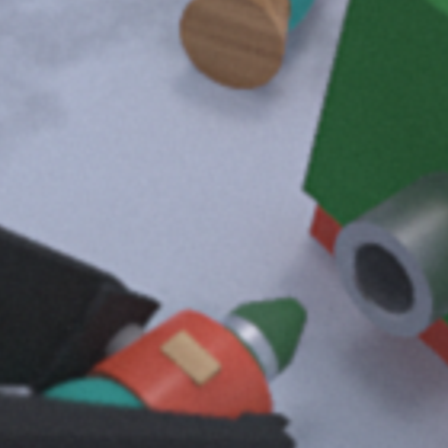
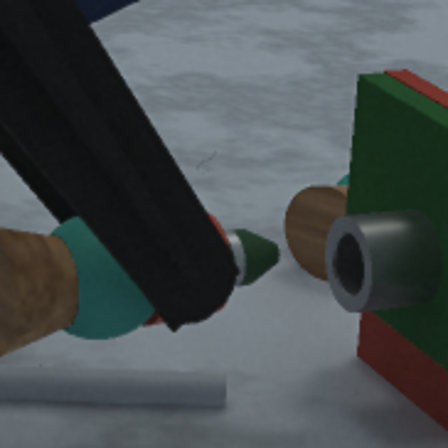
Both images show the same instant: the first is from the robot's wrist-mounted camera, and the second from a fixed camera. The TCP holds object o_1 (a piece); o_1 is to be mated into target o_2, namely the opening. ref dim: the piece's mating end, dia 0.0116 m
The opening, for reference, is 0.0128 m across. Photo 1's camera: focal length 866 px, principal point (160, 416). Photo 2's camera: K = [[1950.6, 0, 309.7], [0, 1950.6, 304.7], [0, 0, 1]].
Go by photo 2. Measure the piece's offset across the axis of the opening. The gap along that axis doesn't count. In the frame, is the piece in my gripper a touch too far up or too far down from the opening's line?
up
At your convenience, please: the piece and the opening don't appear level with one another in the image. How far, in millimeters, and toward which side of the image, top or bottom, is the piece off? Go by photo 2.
Toward the top, 4.1 mm
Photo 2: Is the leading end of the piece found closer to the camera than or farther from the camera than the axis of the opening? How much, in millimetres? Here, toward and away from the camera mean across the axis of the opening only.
1.1 mm farther
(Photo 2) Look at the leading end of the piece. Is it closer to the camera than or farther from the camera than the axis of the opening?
farther
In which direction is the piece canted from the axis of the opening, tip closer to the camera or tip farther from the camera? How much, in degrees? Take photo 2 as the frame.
5° farther
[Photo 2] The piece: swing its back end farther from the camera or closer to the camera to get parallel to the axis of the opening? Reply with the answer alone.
farther
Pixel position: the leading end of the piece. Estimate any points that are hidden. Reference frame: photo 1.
(296, 309)
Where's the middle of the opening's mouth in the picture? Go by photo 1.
(380, 280)
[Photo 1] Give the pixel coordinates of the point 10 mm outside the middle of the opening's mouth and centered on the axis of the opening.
(334, 313)
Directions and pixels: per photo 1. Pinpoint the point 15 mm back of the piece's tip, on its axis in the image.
(224, 367)
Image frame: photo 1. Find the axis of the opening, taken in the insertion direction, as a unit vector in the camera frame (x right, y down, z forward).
[0.79, -0.54, 0.30]
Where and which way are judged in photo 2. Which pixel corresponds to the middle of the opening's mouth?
(348, 264)
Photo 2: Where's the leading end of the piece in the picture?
(274, 253)
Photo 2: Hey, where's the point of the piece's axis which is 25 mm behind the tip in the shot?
(167, 267)
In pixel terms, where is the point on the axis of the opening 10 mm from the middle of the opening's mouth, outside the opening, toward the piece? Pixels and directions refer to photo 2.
(305, 269)
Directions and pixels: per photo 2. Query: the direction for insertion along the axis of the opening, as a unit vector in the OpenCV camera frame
[0.89, -0.11, 0.45]
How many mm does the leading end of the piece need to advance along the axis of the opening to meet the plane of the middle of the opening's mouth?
16.3 mm
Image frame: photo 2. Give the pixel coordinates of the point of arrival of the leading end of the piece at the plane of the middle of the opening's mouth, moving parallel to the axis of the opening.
(343, 245)
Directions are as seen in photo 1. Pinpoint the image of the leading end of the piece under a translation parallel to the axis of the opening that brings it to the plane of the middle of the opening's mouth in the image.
(374, 256)
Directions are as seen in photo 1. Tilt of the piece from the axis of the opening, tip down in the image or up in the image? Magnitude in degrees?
4° up
